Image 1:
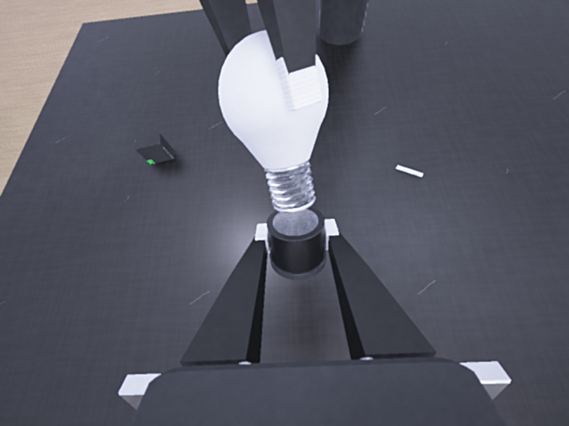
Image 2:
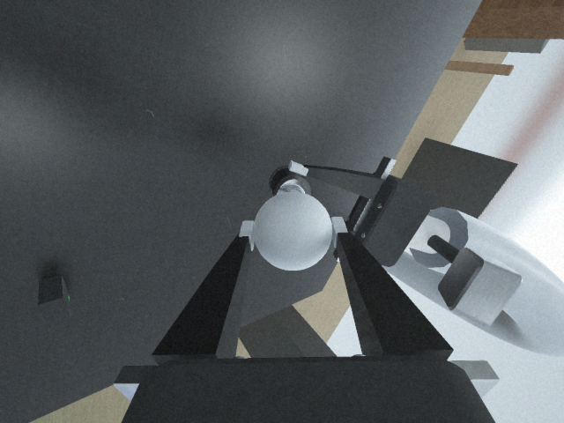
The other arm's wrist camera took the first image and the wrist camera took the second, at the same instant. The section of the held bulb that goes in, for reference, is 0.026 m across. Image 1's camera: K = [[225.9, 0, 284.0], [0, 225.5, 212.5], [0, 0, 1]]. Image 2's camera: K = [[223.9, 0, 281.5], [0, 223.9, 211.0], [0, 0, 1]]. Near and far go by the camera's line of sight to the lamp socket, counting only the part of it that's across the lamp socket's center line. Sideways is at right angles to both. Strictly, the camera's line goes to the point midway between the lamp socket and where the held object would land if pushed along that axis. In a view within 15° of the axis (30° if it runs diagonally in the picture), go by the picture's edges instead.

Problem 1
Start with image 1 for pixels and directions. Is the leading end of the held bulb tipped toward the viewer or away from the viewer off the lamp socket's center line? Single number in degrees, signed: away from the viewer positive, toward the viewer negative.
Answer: -9
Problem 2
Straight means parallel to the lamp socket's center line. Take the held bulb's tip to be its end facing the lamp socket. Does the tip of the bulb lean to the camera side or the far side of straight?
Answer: It leans to the camera side, by 9°.
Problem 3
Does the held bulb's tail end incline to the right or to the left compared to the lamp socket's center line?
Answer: left
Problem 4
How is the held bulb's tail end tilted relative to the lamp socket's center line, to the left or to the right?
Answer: left
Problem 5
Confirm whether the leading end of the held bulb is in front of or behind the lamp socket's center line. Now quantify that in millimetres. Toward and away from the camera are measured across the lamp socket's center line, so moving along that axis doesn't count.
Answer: 4 mm behind
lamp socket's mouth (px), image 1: x=295, y=220
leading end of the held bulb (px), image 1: x=294, y=203
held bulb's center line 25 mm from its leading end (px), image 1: x=286, y=162
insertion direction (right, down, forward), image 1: [0.09, 0.81, 0.58]
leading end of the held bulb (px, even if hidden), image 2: x=291, y=196
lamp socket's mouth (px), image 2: x=293, y=193
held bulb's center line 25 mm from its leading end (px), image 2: x=291, y=208
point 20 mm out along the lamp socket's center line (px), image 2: x=297, y=201
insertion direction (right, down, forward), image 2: [-0.16, -0.41, 0.90]
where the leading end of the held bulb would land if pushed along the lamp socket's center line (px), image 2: x=288, y=192
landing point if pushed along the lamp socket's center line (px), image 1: x=295, y=216
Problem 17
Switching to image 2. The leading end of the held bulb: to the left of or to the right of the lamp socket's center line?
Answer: left
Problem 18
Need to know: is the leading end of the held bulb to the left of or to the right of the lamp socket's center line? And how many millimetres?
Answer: 3 mm left
